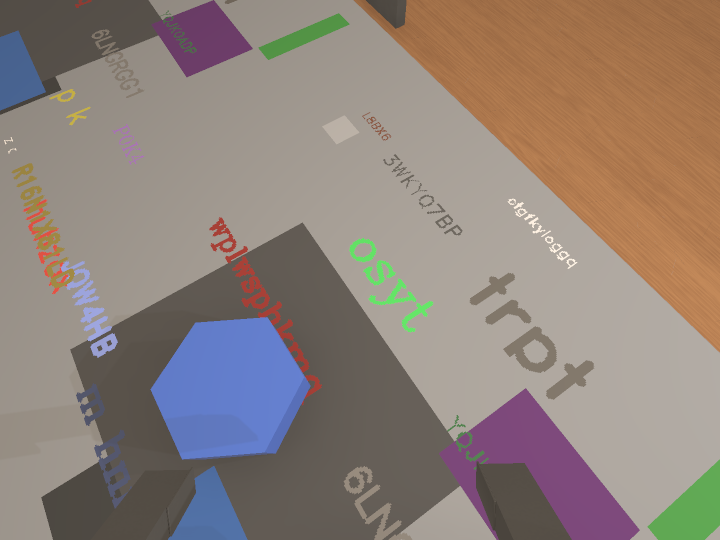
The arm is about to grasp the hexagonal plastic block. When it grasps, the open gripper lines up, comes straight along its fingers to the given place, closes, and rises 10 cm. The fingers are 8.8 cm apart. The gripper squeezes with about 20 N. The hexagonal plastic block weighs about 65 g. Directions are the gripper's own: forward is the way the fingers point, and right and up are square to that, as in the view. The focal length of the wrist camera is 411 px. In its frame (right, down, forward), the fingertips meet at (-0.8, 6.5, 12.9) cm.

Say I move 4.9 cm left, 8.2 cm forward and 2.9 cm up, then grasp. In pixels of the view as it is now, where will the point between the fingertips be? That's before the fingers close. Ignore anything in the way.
(244, 316)

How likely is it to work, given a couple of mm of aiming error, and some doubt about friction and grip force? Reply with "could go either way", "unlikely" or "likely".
could go either way
